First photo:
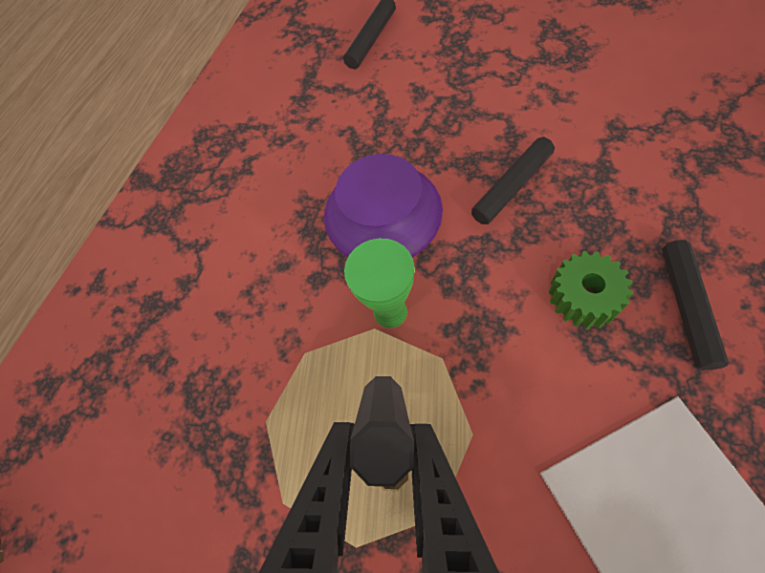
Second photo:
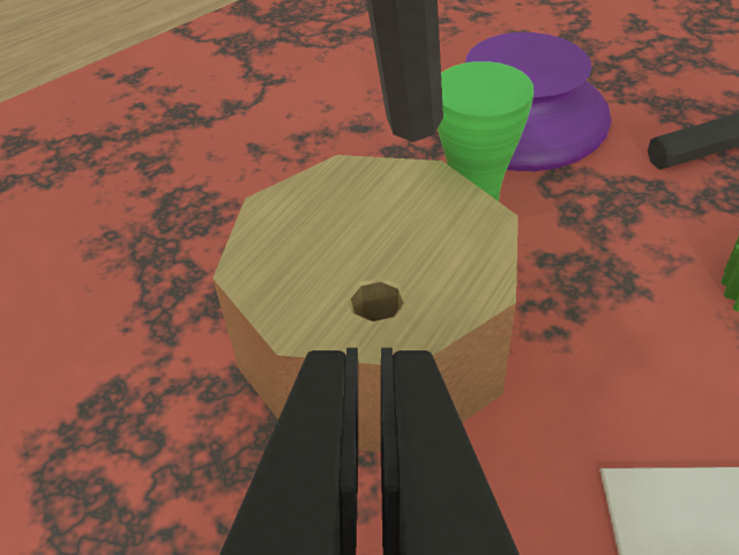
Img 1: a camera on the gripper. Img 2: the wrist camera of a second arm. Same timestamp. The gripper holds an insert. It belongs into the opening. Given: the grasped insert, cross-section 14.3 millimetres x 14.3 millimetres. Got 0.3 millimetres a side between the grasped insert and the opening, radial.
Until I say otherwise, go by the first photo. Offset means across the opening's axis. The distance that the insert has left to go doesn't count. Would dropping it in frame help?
Yes
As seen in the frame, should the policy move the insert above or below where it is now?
Below
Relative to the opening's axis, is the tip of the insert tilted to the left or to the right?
Left
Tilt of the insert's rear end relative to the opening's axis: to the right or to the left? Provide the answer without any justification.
Right
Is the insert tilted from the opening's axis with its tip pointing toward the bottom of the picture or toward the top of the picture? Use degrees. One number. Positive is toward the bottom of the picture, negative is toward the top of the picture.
-21
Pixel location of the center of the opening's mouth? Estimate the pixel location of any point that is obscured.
[392, 471]
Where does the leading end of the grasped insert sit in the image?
[382, 394]
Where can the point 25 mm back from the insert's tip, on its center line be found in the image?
[382, 407]
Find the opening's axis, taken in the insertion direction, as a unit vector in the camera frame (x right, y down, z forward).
[0.11, 0.42, 0.90]
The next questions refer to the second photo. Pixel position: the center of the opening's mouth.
[376, 299]
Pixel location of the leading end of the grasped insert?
[414, 119]
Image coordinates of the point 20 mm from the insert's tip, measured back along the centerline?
[409, 73]
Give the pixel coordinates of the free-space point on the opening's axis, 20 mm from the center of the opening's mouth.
[373, 250]
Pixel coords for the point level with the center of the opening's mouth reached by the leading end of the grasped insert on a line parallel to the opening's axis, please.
[415, 246]
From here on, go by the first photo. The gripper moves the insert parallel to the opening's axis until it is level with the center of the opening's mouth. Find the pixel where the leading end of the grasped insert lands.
[393, 414]
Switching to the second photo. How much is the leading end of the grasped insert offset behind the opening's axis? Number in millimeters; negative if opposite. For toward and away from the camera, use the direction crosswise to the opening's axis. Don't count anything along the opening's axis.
22
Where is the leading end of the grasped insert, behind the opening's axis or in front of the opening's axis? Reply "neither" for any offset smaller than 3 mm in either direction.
Behind
